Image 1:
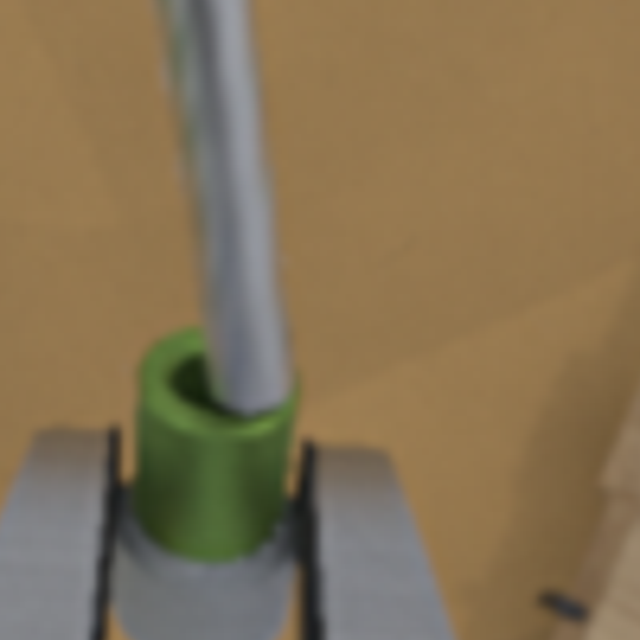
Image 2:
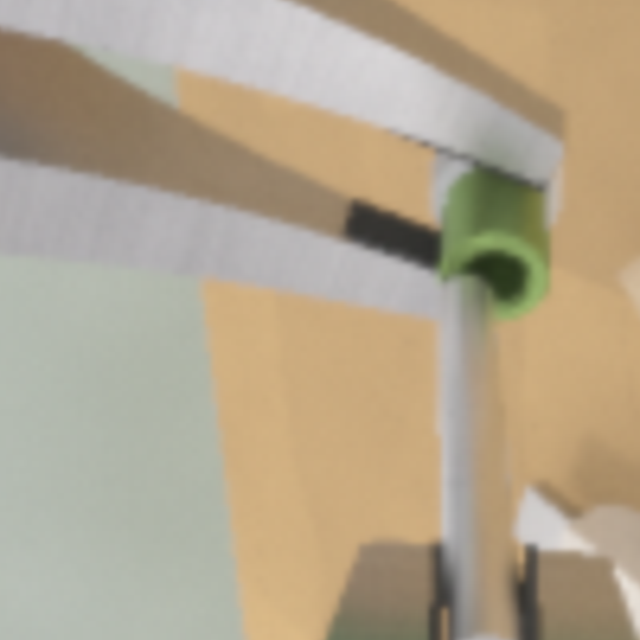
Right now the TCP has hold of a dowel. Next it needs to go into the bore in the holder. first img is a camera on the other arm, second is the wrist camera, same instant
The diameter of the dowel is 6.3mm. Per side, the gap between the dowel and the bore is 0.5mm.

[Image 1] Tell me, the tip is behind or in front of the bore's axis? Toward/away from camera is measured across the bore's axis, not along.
In front
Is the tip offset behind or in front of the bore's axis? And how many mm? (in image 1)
2.3 mm in front
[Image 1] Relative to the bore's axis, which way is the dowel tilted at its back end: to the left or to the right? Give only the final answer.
Left
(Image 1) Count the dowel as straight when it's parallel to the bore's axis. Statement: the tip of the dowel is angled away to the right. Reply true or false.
true
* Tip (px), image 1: [252, 380]
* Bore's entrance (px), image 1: [219, 374]
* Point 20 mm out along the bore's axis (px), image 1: [239, 155]
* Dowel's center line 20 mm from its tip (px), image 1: [223, 159]
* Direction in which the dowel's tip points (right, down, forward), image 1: [0.15, 0.80, 0.58]
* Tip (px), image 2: [465, 300]
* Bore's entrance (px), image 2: [494, 281]
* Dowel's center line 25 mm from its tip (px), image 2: [472, 426]
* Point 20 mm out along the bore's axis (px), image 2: [494, 403]
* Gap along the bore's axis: 1.9 mm
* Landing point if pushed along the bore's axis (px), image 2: [466, 290]
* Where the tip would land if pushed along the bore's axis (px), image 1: [250, 399]
